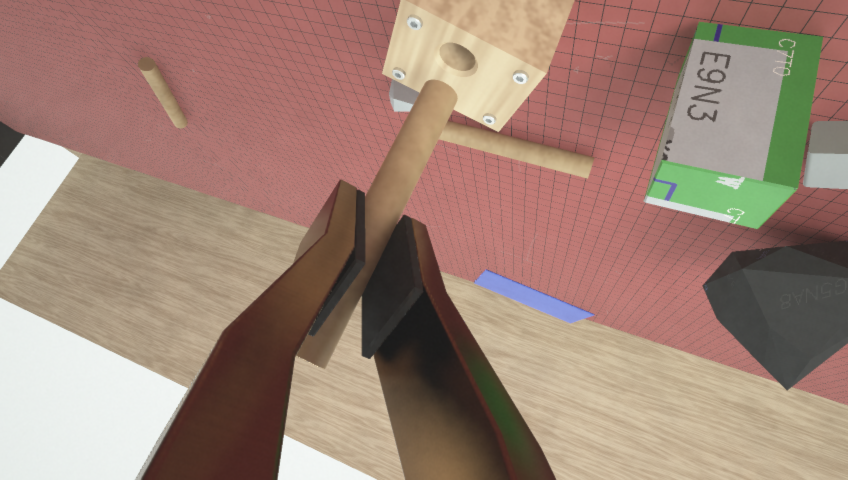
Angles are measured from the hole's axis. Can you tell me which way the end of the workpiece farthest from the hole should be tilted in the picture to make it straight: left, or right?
Right
